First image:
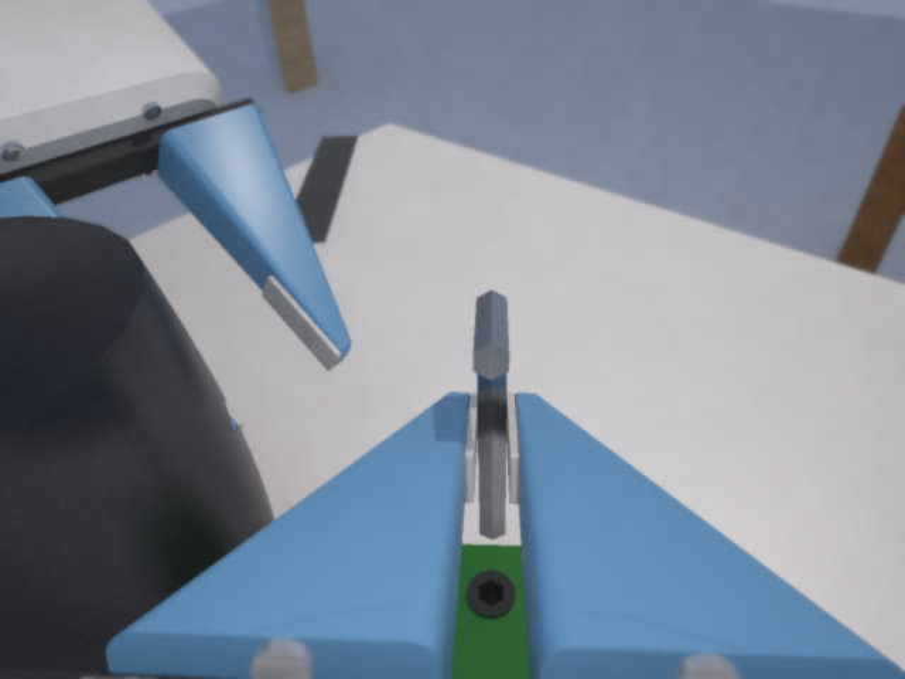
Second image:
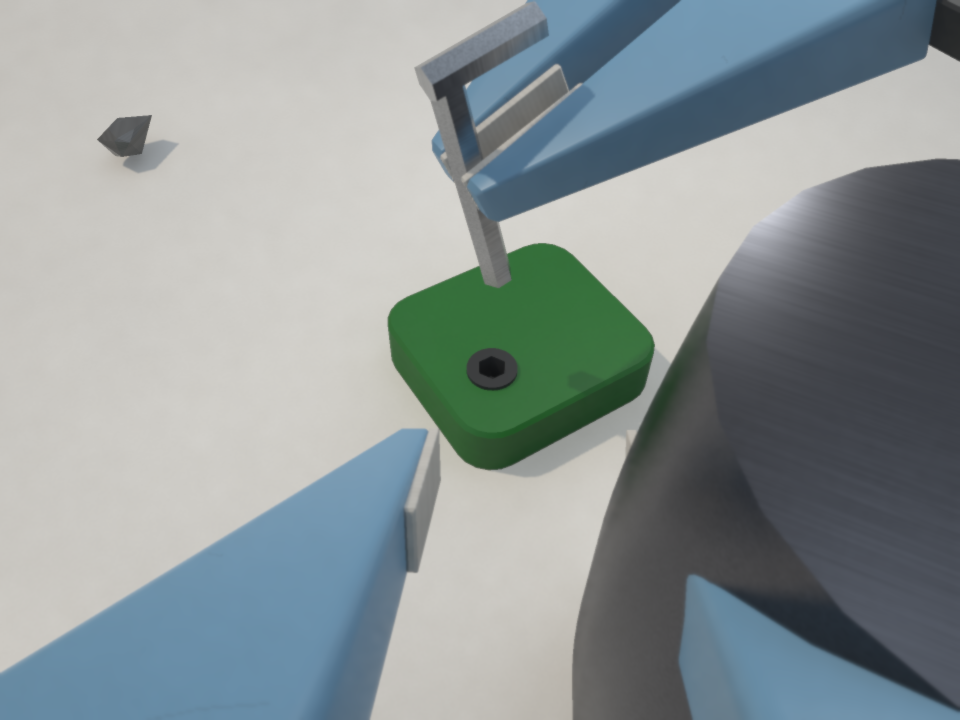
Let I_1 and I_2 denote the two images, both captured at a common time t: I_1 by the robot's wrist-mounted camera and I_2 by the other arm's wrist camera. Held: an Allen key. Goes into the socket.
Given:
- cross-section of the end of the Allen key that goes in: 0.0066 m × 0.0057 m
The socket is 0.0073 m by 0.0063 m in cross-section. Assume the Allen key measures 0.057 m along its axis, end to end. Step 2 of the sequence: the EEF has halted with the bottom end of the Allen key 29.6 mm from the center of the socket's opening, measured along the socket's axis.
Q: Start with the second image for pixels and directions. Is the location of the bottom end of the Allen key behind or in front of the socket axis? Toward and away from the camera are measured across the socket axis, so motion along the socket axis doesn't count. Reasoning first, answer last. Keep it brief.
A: The second image: leading end at (497, 277), socket at (492, 367)
The first image: leading end at (492, 530), socket at (491, 592)
Let g be the gap along the axis, d the offset away from the second image's camera, and s the offset to the right in the second image
s ≈ 0.7 mm
In the second image it looks 19.4 mm out along the axis: 0.63 g + 0.77 d = 19.4
In the first image it looks 12.9 mm out along the axis: 0.46 g - 0.5 d - 0.73 s = 12.9
Solving: g = 29.9 mm, d = 0.7 mm
Final answer: Behind
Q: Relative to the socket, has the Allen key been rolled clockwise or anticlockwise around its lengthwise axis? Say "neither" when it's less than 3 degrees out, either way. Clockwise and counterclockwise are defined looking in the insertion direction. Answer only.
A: neither
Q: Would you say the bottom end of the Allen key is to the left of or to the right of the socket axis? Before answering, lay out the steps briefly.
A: Leading end at (497, 277), socket at (492, 367)
Gap along the axis ≈ 29.6 mm
Pushed straight in, it lands at (495, 365)
Its miss has a component of 2.9 px to the right
Scale that way ≈ 4.14 px/mm
Offset = 2.9 / 4.14 = 0.7 mm
Final answer: Right
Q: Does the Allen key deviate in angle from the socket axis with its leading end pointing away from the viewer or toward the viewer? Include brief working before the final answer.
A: If it were straight, the Allen key would be seen about 46° from end-on
It's seen about 39° from end-on
Its back end leans 46 - 39 = 7° toward the viewer, so its leading end points away from the viewer
Final answer: Away
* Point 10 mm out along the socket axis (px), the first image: (491, 572)
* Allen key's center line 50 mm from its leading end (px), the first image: (491, 329)
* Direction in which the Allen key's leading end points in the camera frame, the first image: [0.03, 0.89, 0.45]
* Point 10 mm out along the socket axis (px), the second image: (492, 340)
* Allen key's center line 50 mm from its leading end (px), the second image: (447, 91)
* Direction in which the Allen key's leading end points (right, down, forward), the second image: [0.18, 0.53, 0.83]
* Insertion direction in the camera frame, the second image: [-0.01, 0.64, 0.77]
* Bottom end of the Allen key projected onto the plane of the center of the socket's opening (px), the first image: (492, 596)
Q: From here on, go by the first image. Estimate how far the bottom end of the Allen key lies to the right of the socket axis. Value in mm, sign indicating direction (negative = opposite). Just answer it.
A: 0.2
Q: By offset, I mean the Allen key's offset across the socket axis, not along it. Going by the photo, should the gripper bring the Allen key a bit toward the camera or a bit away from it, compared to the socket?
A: A bit away from the camera, 1.0 mm.
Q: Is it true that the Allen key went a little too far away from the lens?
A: No
